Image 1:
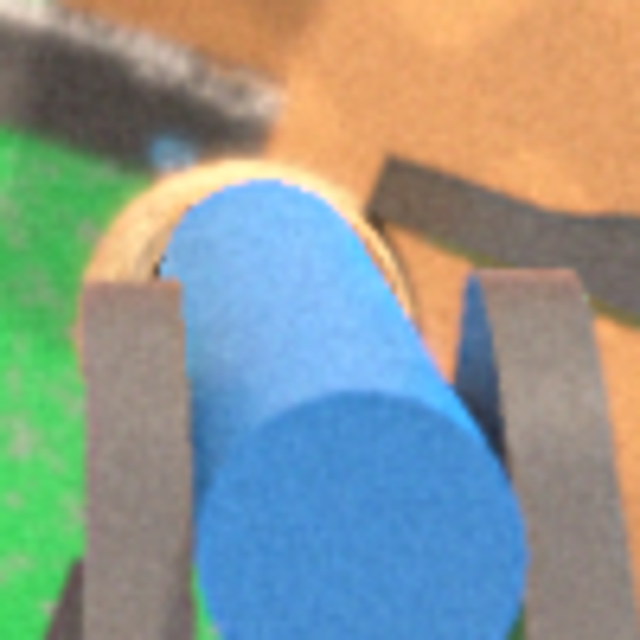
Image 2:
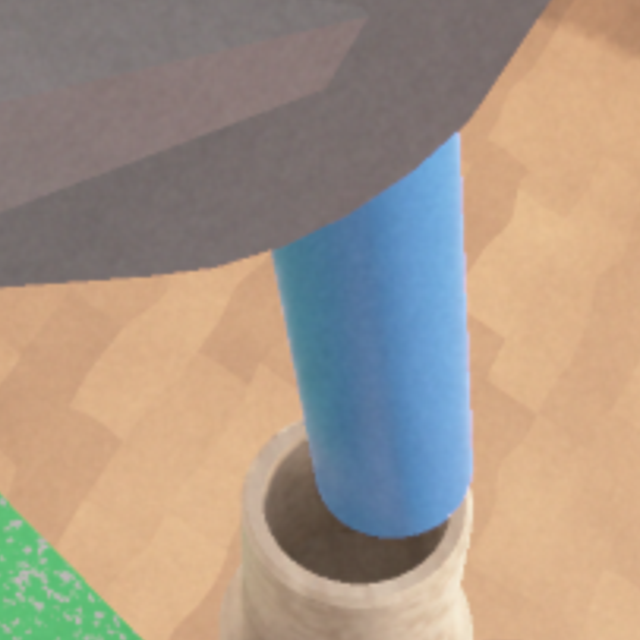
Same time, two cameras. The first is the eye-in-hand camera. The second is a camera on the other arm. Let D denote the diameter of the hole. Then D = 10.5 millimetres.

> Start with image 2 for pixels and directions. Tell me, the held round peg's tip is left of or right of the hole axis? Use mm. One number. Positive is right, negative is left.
+1.8

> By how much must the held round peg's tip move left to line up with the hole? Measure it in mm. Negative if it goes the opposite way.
+1.8

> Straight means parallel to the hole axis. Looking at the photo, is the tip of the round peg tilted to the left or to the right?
To the right.

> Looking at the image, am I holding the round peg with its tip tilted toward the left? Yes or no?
No

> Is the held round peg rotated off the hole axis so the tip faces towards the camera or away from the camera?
away

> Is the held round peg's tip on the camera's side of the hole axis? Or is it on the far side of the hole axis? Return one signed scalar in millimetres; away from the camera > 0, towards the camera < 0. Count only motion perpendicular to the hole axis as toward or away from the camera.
+1.0
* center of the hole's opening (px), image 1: (260, 334)
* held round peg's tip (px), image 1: (263, 283)
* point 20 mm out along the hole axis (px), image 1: (280, 335)
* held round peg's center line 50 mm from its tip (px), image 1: (341, 499)
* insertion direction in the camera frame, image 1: [0.04, 0.15, 0.99]
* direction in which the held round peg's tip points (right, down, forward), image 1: [0.03, 0.02, 1.00]
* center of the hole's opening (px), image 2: (356, 500)
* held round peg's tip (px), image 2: (393, 466)
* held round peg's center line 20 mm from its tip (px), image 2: (369, 266)
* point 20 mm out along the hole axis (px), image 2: (376, 287)
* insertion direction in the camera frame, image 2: [0.05, 0.54, 0.84]
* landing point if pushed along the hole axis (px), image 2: (390, 488)
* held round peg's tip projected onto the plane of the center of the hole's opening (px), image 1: (261, 284)
